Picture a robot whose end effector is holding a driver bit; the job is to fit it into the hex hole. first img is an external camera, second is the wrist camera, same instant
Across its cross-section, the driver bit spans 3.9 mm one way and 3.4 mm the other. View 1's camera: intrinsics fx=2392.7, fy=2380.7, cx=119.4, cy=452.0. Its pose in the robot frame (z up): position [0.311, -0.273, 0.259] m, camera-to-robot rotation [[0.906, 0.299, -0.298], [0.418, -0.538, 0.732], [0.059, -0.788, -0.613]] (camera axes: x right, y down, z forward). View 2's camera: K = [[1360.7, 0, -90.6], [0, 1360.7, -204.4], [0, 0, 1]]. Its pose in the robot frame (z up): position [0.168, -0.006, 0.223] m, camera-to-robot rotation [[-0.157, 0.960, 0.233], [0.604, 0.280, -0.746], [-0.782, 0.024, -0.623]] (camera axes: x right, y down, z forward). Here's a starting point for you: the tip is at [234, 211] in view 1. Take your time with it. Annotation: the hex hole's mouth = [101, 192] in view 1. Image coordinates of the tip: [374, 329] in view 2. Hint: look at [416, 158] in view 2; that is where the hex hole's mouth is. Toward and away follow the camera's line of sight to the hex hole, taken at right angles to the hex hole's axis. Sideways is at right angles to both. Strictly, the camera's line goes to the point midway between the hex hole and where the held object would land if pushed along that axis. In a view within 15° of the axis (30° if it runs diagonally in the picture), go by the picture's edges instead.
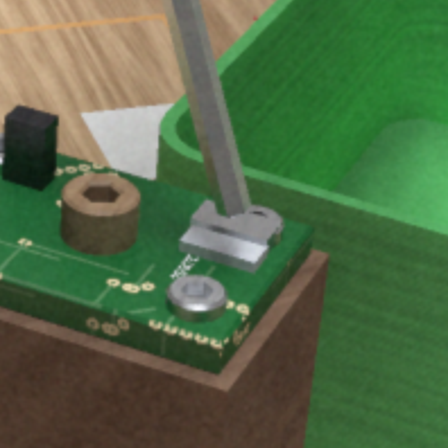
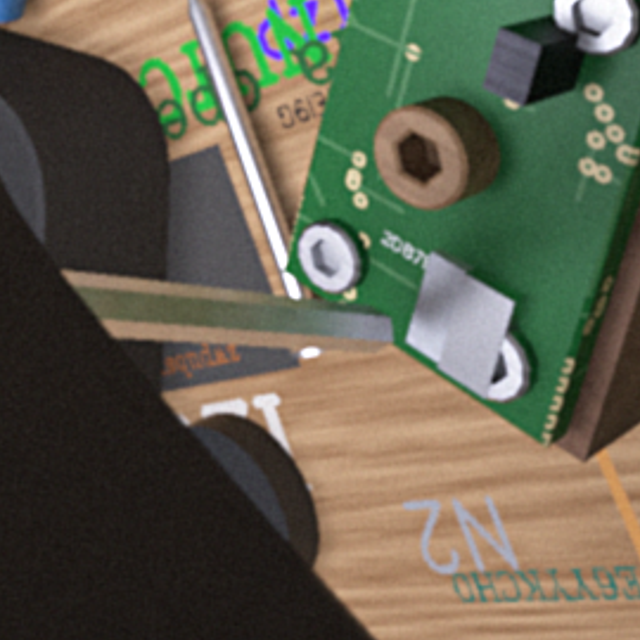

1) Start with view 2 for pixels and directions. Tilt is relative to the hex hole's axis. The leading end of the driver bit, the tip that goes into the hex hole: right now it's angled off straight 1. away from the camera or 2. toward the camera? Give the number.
1
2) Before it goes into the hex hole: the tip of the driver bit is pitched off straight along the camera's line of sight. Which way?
Away from the lens
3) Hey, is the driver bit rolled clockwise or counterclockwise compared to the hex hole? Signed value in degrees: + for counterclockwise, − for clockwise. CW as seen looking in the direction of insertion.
1
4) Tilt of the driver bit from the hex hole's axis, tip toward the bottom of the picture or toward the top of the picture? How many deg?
13 degrees down
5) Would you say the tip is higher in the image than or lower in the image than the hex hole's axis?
lower
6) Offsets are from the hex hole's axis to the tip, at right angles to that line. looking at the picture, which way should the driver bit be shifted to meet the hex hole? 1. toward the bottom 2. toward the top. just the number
2
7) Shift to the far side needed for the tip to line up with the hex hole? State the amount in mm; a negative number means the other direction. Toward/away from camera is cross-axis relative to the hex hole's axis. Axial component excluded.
-11.0
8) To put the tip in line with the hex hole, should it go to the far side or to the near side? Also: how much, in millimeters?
11.0 mm to the near side
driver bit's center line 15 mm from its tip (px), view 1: [203, 88]
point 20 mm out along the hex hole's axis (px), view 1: [111, 35]
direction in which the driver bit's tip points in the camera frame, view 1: [0.25, 0.84, 0.48]
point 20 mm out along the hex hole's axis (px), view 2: [275, 207]
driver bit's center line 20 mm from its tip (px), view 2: [257, 319]
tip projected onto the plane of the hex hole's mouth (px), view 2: [385, 324]
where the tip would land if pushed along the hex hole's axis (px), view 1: [233, 224]
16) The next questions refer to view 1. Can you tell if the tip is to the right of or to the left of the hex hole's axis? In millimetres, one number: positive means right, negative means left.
15.1
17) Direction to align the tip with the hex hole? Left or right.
left
